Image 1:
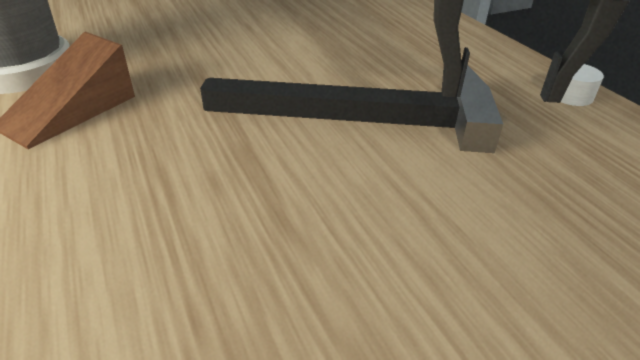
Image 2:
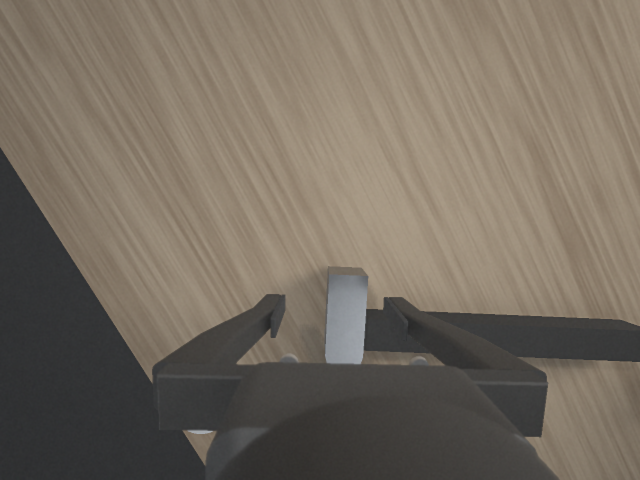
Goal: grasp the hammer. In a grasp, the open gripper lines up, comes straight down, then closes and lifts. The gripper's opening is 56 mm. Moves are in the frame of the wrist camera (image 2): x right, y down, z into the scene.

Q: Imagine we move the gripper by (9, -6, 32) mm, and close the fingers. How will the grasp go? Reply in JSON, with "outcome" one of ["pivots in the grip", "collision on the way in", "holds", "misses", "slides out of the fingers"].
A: {"outcome": "holds"}

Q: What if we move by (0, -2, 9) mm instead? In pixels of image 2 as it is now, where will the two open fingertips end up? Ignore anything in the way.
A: (287, 296) and (379, 298)

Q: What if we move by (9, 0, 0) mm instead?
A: (300, 302) and (398, 304)

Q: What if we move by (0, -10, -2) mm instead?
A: (285, 286) and (384, 288)

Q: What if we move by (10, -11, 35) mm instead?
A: (306, 274) and (384, 276)

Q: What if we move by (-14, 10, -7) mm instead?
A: (258, 323) and (360, 325)
